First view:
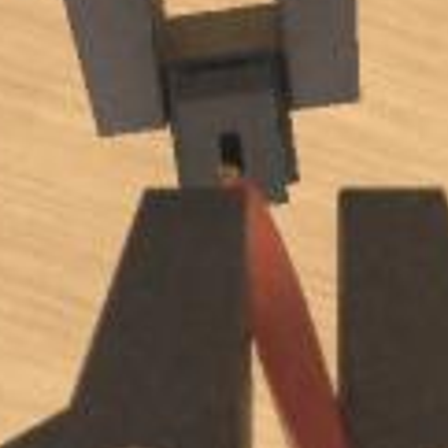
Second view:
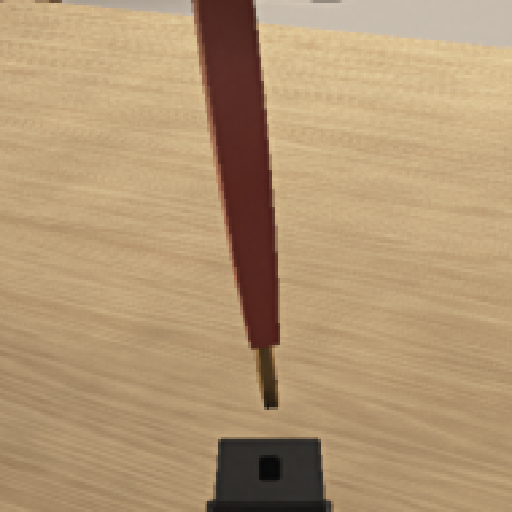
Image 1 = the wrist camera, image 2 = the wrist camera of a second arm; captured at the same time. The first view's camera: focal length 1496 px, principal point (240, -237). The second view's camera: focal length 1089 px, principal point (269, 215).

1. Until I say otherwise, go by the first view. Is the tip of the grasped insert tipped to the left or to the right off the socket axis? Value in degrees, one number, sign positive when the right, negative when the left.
-5
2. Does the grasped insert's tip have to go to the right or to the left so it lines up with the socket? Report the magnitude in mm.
0.0 mm
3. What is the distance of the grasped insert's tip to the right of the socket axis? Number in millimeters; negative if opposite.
0.0
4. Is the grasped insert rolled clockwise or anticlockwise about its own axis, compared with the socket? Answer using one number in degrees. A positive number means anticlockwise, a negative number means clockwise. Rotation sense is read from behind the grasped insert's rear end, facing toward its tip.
9
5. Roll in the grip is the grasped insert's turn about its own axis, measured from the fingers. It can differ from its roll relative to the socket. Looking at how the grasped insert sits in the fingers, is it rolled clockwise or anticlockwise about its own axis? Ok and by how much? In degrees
Anticlockwise, 16°
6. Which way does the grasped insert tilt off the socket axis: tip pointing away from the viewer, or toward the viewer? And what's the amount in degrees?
Away, 8°
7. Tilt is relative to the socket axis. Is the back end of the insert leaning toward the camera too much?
Yes
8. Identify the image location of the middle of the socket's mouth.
(231, 153)
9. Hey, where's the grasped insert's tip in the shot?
(232, 182)
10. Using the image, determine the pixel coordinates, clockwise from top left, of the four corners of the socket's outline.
(218, 134), (238, 131), (244, 173), (224, 175)
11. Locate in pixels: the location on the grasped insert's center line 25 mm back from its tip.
(260, 264)
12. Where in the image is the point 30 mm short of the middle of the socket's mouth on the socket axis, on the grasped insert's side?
(235, 289)
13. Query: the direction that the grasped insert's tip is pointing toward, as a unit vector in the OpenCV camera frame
[-0.10, 0.00, 1.00]
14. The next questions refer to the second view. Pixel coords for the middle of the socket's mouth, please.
(269, 467)
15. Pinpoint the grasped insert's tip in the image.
(269, 399)
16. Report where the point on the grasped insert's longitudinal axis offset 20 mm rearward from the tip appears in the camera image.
(247, 212)
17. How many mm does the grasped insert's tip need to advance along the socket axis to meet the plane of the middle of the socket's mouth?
7.5 mm
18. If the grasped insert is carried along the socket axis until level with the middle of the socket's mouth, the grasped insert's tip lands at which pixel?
(269, 467)
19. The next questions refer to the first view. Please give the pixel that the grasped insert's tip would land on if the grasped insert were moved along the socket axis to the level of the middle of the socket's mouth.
(231, 153)
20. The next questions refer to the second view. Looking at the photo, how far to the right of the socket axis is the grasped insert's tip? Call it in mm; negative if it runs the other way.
0.0
